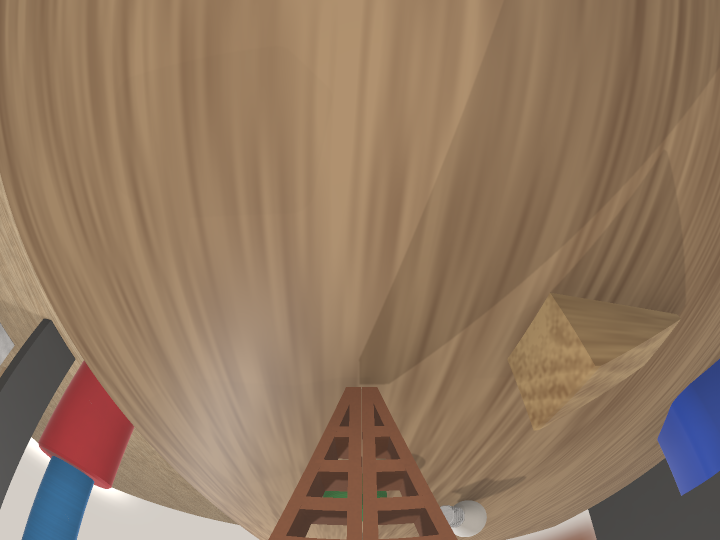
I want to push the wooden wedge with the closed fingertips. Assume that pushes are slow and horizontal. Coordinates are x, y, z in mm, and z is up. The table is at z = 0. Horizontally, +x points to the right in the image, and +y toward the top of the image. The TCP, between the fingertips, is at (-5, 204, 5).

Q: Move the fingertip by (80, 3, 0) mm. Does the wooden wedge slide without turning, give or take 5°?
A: Yes.
